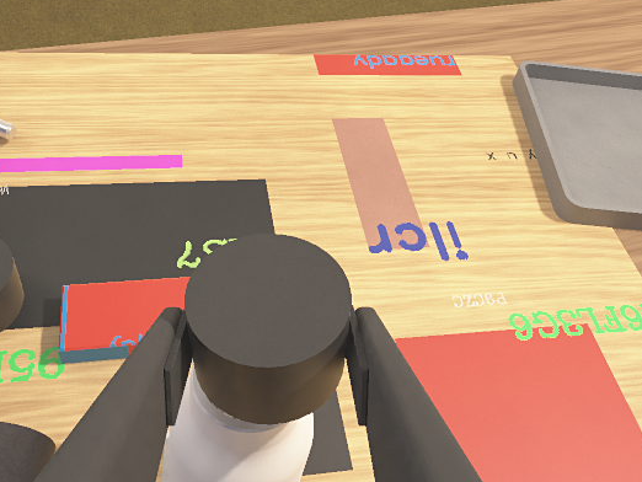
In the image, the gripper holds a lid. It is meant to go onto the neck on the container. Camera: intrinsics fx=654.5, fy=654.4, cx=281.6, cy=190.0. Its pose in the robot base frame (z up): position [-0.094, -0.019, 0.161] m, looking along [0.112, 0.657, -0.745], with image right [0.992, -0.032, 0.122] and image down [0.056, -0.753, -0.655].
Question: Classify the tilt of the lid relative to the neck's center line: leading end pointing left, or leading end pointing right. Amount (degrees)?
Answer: 7° right
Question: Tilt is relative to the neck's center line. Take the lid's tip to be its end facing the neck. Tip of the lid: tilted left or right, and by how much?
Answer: Right by 7°
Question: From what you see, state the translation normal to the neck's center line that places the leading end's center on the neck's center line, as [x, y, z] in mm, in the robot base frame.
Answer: [-3.1, 1.4, -0.1]
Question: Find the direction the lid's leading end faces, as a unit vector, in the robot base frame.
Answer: [0.12, -0.11, -0.99]
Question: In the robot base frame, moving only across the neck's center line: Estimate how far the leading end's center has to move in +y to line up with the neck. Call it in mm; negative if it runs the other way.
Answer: +1.4
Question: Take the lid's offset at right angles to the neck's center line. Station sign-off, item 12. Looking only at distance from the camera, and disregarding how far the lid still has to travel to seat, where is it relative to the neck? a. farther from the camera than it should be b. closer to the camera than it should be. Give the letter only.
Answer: b
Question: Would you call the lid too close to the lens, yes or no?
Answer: Yes
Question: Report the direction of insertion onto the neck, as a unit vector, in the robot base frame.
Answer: [0.00, -0.09, -1.00]
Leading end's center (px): (269, 354)
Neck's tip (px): (249, 375)
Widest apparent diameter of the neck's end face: 112 px
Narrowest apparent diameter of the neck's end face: 100 px
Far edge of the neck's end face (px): (258, 329)
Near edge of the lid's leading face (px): (258, 424)
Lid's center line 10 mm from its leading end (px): (268, 324)
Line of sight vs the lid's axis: 33°
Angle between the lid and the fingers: 62°
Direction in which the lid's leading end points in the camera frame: [0.00, 0.73, 0.68]
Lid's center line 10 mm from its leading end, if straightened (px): (275, 325)
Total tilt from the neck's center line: 7°
